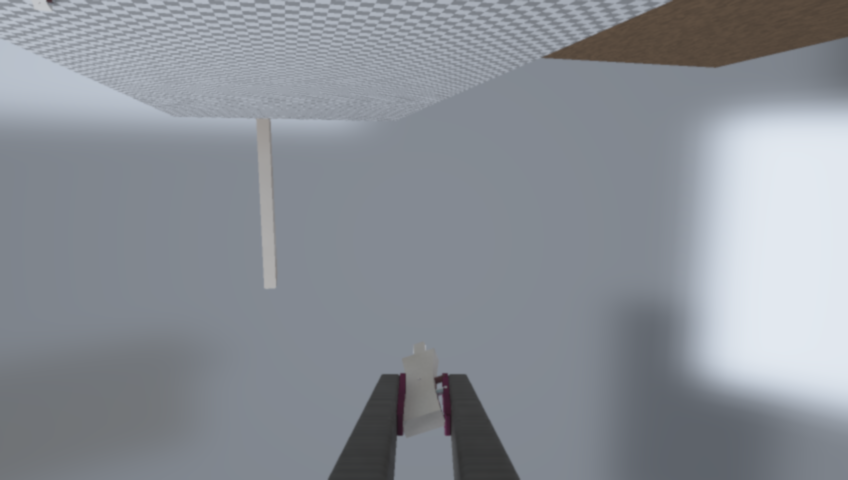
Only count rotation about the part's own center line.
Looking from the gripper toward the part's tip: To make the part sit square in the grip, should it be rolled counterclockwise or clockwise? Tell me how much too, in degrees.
Clockwise, 18.9°

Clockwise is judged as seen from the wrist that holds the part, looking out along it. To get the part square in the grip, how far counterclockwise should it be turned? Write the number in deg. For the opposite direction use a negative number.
-18.9

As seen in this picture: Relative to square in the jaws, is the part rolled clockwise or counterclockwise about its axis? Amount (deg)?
Counterclockwise, 18.9°

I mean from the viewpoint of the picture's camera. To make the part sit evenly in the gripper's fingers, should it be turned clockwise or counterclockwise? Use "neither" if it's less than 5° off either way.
Clockwise
